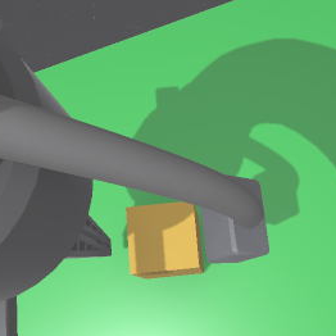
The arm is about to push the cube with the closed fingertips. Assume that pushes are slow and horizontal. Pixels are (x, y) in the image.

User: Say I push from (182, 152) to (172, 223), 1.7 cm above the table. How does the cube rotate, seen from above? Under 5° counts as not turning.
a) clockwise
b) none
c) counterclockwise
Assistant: b
